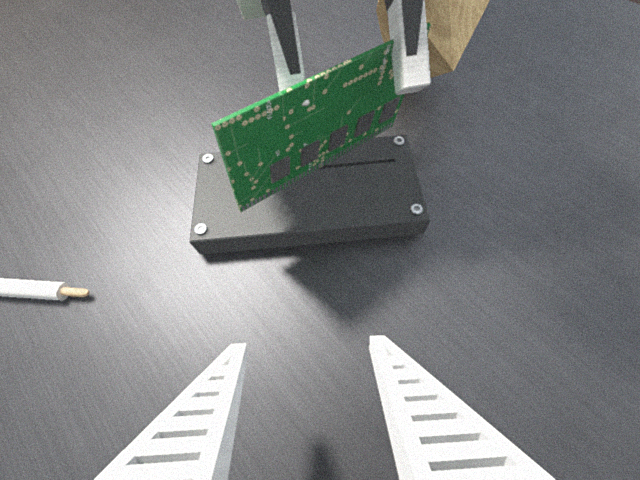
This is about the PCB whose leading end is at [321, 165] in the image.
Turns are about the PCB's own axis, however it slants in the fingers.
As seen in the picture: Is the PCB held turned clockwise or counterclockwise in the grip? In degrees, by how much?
Counterclockwise, 26°
